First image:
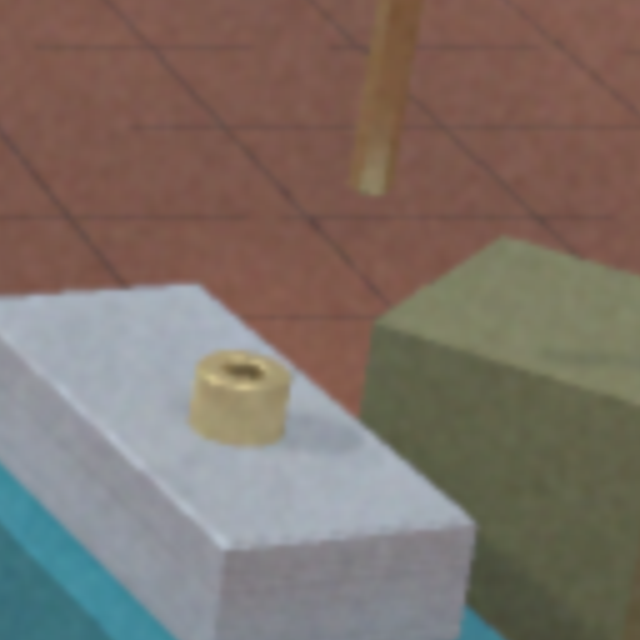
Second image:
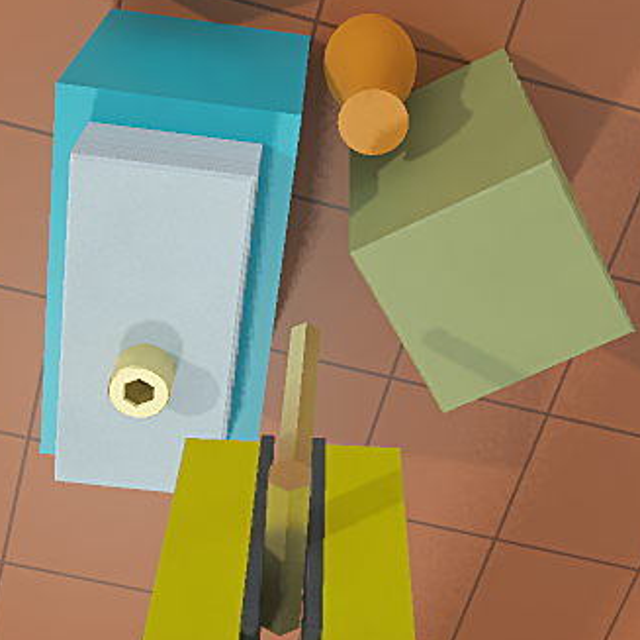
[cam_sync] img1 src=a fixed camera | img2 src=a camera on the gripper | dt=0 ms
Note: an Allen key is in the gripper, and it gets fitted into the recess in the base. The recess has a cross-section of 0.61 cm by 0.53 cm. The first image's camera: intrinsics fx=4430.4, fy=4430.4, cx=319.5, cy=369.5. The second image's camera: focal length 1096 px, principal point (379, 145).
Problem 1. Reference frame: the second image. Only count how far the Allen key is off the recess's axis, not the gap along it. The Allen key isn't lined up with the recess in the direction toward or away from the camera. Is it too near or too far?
Too near
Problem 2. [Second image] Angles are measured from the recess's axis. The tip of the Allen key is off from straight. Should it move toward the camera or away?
away
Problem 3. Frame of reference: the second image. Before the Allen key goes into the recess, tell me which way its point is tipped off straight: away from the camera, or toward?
Toward
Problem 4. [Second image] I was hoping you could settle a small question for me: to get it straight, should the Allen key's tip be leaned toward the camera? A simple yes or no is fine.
No
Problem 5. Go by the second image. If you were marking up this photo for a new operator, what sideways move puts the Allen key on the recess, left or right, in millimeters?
Left, 27 mm
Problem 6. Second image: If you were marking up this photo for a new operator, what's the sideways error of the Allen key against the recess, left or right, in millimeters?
Right, 27 mm
